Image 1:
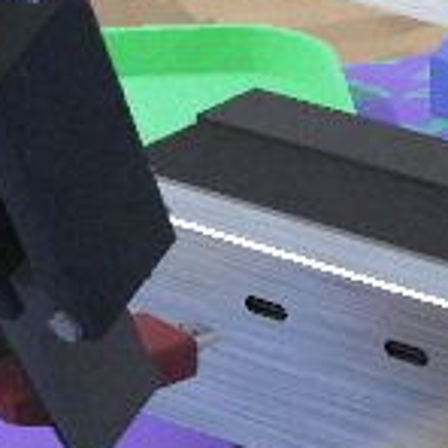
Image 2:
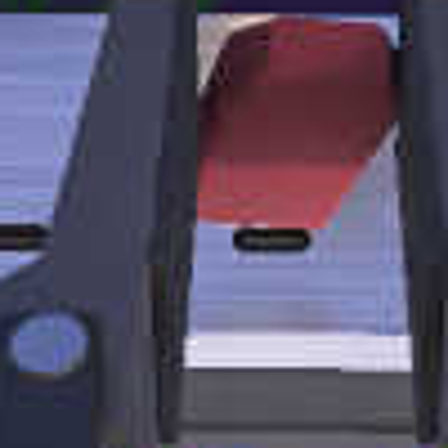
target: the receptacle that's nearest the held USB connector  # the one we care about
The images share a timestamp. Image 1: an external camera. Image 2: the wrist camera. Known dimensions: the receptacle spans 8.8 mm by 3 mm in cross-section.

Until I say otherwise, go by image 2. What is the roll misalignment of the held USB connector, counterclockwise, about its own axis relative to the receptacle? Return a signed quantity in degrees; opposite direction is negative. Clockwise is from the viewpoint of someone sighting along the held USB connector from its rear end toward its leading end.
0
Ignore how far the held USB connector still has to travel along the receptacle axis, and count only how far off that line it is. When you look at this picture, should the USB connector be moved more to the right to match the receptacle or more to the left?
right
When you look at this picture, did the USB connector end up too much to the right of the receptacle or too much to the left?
left
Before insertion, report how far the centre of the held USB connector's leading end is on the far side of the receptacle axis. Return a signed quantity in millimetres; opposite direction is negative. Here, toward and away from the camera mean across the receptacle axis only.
-4
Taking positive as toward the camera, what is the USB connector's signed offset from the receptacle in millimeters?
+4 mm
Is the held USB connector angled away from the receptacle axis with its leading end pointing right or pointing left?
Left
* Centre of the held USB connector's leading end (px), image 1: [204, 330]
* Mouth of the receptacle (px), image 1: [265, 308]
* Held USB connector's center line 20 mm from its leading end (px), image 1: [104, 365]
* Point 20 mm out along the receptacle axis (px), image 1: [188, 349]
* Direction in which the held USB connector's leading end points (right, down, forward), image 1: [0.76, -0.31, 0.57]
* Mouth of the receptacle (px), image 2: [271, 239]
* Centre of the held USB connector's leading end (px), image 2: [237, 214]
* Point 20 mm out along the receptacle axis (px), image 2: [269, 174]
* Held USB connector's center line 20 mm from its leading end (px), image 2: [277, 141]
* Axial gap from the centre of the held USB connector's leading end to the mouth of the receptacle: 20 mm
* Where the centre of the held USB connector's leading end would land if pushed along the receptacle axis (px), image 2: [242, 275]
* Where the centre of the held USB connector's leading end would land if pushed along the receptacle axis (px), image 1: [280, 290]
